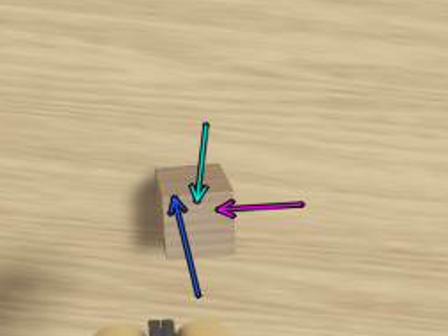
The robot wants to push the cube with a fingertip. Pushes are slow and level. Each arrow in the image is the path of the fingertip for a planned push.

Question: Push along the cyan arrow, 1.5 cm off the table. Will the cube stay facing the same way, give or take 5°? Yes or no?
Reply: Yes
